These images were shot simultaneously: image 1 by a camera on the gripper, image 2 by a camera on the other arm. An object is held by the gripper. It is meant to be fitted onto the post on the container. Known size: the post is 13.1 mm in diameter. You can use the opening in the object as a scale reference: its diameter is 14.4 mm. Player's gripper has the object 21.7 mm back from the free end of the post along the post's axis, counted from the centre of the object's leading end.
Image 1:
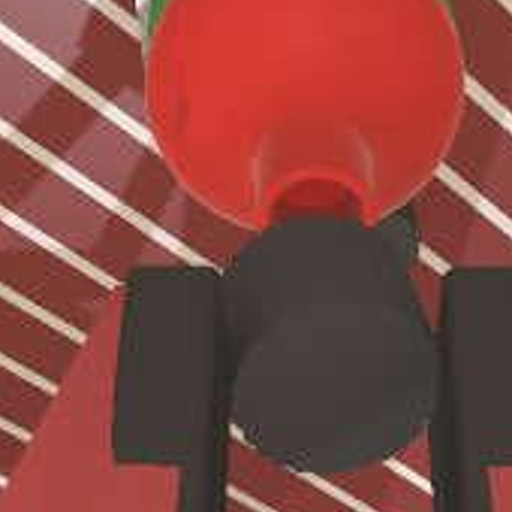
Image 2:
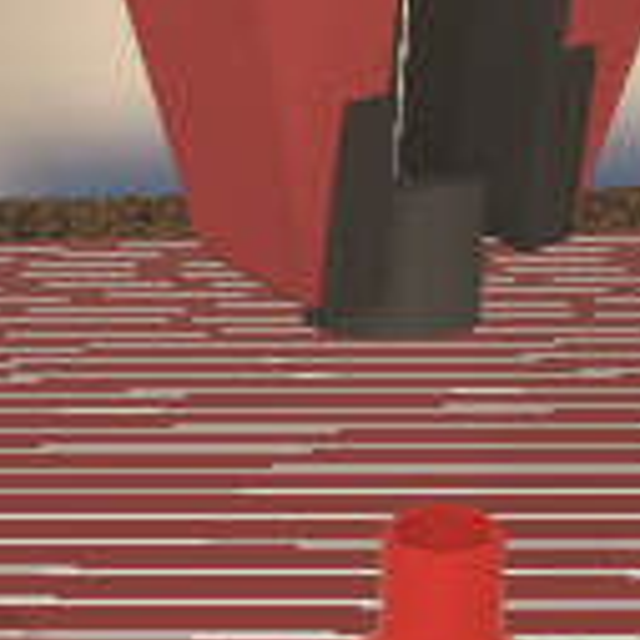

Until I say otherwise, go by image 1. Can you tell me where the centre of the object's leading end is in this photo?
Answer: (314, 301)
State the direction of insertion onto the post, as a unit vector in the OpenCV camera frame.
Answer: [-0.06, -0.69, 0.72]
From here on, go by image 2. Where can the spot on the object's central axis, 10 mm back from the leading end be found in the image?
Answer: (392, 222)
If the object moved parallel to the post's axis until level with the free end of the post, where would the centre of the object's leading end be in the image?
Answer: (392, 515)
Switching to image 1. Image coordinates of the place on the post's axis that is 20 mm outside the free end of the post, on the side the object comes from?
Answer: (328, 341)
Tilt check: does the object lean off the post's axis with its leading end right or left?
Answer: left
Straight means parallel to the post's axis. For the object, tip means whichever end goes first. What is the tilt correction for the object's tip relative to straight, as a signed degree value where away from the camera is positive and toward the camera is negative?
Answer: -4°
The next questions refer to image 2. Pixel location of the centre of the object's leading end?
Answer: (391, 322)
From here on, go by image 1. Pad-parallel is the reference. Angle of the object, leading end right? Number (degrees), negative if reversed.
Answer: -9
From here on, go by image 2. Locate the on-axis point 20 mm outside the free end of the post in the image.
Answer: (445, 349)
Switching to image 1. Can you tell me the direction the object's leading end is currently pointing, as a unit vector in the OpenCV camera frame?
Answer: [-0.16, -0.62, 0.77]
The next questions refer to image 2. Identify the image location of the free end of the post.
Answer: (442, 530)
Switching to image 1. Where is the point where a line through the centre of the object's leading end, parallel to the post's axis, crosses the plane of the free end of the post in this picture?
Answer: (303, 170)
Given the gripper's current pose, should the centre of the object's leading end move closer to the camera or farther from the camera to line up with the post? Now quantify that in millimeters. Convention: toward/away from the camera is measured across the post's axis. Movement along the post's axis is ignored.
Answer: farther, 6.4 mm
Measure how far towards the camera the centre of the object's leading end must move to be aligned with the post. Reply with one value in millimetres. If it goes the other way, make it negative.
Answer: -6.4
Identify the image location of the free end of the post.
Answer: (317, 221)
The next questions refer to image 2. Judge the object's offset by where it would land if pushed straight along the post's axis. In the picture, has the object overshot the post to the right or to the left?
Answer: It has overshot to the left.
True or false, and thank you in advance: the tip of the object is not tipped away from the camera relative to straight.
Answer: True
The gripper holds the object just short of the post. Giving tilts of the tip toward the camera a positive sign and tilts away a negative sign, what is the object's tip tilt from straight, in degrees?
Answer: +7°
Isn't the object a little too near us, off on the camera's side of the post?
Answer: No
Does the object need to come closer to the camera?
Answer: Yes.
